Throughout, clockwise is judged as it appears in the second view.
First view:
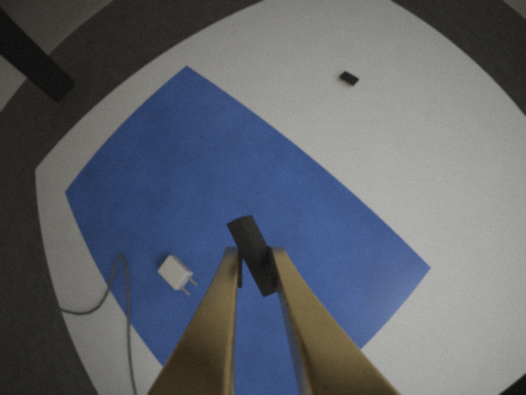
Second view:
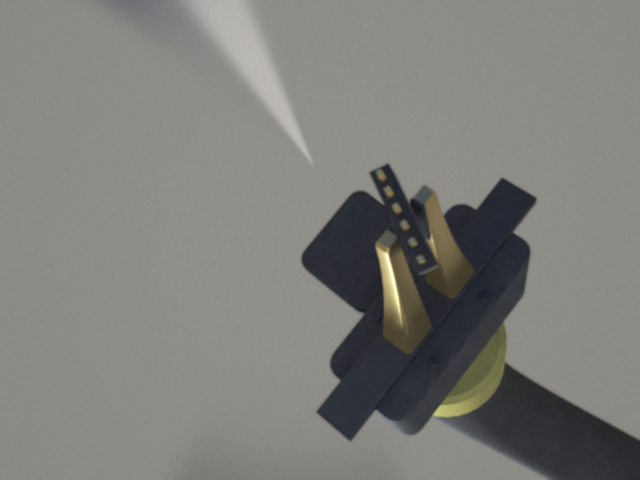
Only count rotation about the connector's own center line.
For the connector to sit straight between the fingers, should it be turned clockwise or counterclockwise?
Counterclockwise
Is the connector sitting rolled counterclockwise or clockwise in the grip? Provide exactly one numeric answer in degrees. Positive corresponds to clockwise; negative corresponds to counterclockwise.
28
